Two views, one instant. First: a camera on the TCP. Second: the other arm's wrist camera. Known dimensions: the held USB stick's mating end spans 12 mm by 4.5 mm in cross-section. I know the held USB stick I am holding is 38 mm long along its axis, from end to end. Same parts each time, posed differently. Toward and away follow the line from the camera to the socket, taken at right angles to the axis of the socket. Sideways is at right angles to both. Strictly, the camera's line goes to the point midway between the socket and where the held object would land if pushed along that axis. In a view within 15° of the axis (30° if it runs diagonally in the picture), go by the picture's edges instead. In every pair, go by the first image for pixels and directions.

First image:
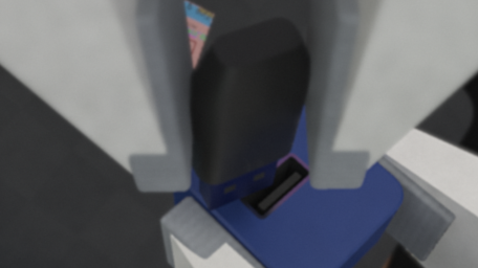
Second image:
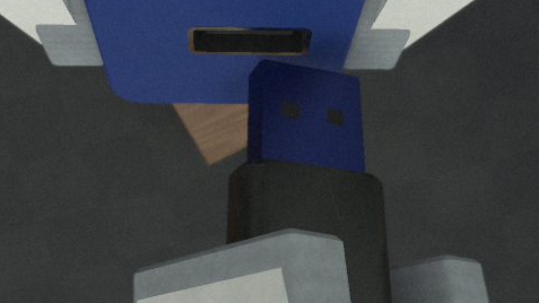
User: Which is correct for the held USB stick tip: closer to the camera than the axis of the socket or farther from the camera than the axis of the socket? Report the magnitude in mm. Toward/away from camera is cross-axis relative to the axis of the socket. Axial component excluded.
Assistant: closer, 2.8 mm

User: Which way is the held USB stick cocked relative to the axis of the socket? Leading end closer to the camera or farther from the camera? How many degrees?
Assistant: closer, 1°
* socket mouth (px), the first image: [277, 185]

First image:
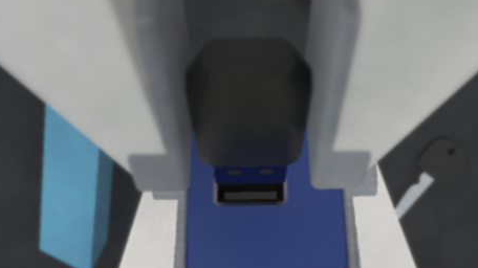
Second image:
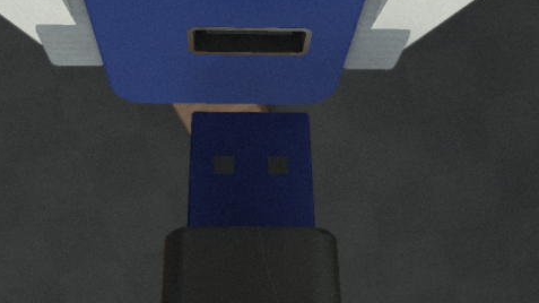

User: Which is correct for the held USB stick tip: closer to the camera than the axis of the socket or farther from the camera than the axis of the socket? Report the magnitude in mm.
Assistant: 0.0 mm

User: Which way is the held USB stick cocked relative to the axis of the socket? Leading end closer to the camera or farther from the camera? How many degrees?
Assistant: 0°
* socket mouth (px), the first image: [250, 189]

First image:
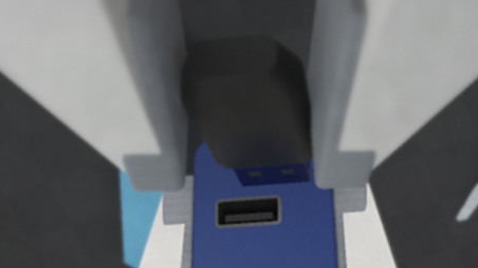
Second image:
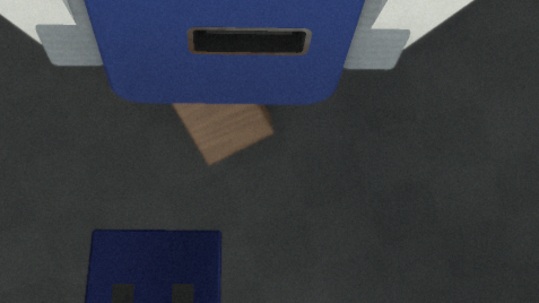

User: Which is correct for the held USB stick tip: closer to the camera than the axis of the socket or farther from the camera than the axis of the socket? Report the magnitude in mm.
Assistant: closer, 3.8 mm

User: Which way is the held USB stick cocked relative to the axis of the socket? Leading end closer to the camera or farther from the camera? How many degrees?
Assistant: closer, 1°
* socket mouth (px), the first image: [247, 211]
